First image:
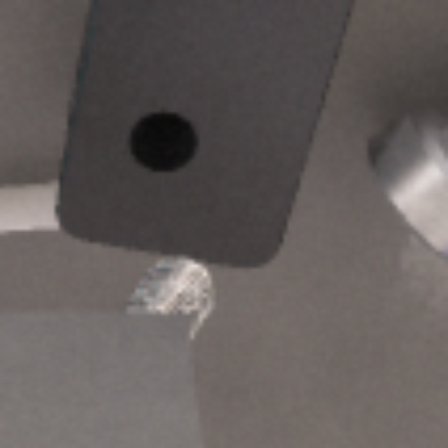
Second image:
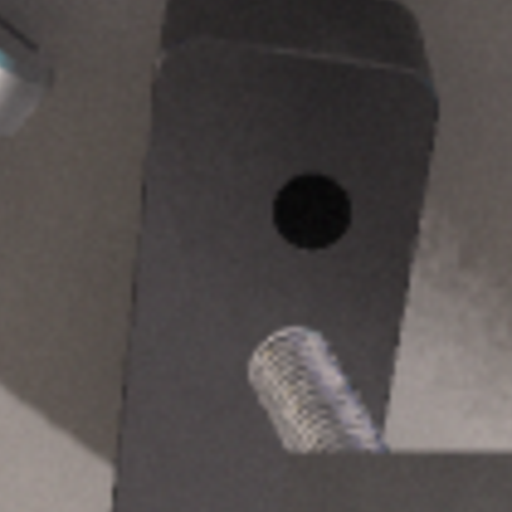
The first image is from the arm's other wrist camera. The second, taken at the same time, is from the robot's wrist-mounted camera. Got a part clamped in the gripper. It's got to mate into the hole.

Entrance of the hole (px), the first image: [163, 142]
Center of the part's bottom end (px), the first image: [181, 288]
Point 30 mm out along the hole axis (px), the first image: [156, 272]
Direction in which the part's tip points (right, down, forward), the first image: [0.34, -0.47, 0.81]
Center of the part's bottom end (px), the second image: [289, 362]
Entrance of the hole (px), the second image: [312, 212]
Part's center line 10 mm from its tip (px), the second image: [322, 421]
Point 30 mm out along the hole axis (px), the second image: [318, 320]
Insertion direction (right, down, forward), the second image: [-0.07, -0.52, 0.85]
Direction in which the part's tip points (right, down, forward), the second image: [-0.34, -0.62, 0.71]
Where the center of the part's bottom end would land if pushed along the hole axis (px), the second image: [286, 228]
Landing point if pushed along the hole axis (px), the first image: [186, 131]
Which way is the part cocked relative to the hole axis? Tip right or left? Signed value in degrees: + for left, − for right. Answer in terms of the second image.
15.8
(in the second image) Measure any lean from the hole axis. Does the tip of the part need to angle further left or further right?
Further right
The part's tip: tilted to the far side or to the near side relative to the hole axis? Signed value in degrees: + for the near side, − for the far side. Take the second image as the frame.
9.2
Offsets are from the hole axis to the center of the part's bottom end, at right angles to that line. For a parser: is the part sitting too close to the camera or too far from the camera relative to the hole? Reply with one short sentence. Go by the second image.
It is too far from the camera.
